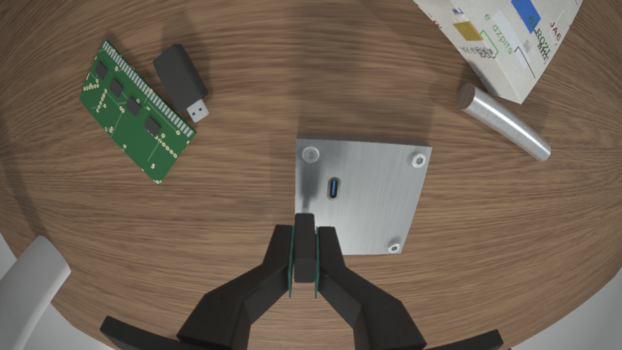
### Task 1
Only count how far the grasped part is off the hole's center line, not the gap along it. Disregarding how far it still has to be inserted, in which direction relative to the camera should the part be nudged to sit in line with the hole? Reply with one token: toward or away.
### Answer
toward
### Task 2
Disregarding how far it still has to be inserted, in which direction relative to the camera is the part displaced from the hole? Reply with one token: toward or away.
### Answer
away
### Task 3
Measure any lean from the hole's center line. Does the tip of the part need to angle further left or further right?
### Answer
Further right
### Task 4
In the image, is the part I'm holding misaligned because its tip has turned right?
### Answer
No
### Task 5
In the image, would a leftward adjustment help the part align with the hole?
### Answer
No
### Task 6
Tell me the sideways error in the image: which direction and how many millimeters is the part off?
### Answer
Left, 13 mm
